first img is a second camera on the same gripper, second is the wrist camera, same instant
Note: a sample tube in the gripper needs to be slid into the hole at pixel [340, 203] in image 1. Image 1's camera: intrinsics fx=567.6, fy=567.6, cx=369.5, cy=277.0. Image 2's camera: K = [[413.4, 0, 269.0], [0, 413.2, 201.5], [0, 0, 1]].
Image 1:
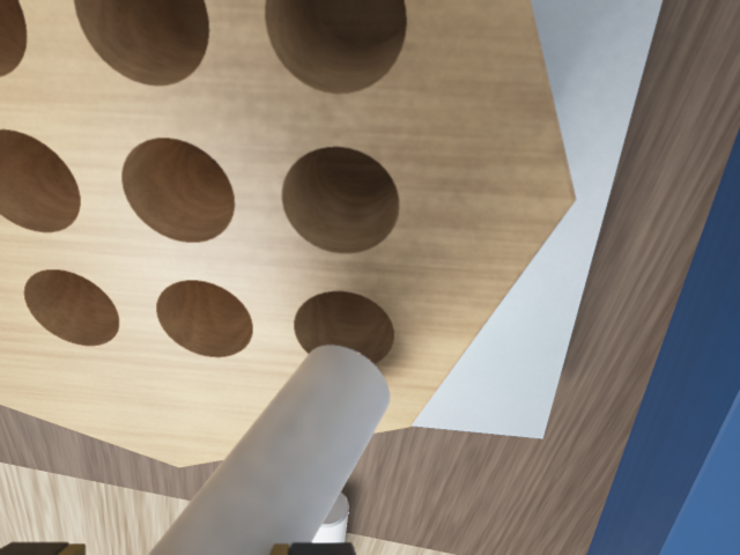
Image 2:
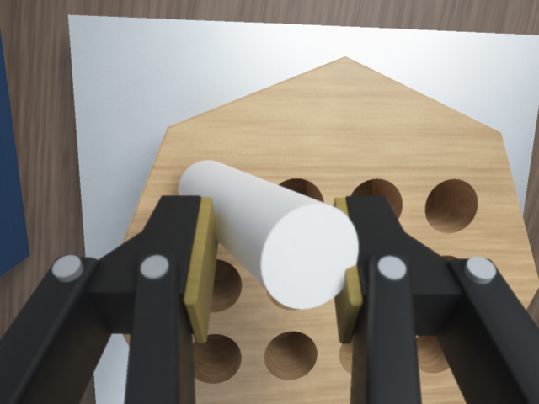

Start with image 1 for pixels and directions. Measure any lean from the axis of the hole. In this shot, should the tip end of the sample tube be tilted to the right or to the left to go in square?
It should be tilted to the left.

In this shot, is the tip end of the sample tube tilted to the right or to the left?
It's tilted to the right.

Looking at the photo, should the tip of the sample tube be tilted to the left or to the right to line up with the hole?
To the left.

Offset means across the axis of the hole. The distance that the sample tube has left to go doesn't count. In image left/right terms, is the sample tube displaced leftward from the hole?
No

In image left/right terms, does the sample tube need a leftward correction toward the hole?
Yes

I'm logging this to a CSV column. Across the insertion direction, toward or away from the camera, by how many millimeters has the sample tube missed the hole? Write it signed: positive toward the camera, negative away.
-34

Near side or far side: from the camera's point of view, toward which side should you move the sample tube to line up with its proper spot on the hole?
Near side
